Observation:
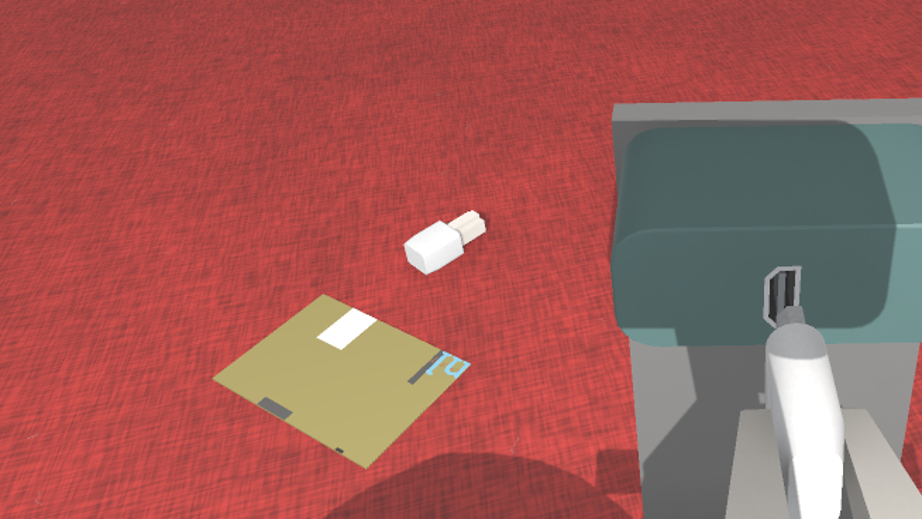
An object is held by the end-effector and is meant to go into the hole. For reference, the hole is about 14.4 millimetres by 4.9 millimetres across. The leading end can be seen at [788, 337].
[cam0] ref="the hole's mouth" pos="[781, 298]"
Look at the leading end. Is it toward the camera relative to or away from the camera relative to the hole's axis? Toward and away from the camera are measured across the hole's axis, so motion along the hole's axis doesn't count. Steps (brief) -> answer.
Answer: Leading end at [788, 337], hole at [781, 298]
Gap along the axis ≈ 13.7 mm
Pushed straight in, it lands at [781, 285]
Its miss has a component of 12.7 px toward the camera
Scale that way ≈ 3.81 px/mm
Offset = 12.7 / 3.81 = 3.3 mm
Answer: Toward
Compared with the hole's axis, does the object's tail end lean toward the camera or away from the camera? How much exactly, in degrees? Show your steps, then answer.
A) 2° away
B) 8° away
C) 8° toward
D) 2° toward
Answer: Leading end at [788, 337]
30 mm back along its center line: [810, 465]
If it were straight, that would be at [808, 486]
The difference has a component of 18.7 px toward the camera
At about 4.25 px/mm, that's 18.7 / 4.25 = 4.4 mm
Its tail end leans asin(4.4 / 30) = 8° that way, so its leading end points away from the camera
Answer: C
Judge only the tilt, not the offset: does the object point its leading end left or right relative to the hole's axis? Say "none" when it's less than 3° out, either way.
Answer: none
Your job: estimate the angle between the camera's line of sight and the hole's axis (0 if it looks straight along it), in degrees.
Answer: 44
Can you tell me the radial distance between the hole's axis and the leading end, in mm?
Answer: 3.3
